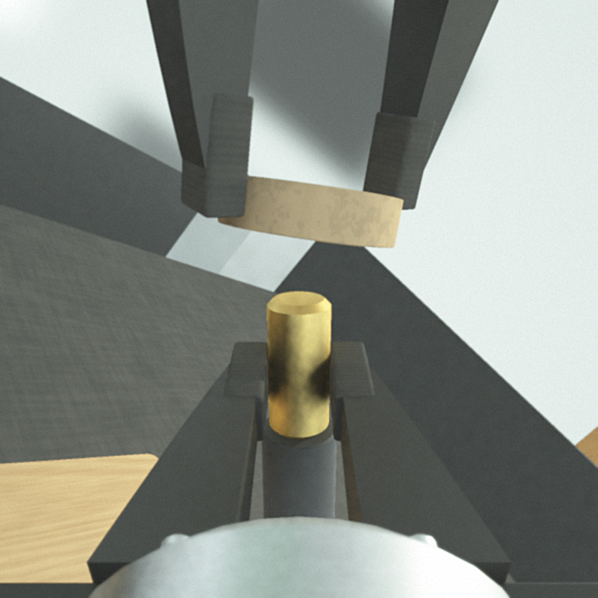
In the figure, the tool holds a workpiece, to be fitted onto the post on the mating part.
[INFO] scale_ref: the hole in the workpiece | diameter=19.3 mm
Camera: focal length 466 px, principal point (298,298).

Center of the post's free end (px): (298,298)
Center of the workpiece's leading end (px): (306,233)
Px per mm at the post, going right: 3.4
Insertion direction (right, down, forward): [0.00, 0.96, 0.28]
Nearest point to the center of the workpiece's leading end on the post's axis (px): (298,235)
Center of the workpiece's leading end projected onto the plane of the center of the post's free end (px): (306,294)
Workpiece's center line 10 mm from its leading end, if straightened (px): (306,198)
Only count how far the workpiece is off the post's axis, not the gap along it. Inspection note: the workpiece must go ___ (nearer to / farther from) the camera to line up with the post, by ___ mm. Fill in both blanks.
Nearer to, 4.3 mm
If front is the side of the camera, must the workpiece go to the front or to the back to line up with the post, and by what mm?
To the front, 4.3 mm.
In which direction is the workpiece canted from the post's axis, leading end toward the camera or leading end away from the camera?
Toward
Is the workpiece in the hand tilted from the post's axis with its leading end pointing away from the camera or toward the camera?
Toward
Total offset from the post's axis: 4.8 mm
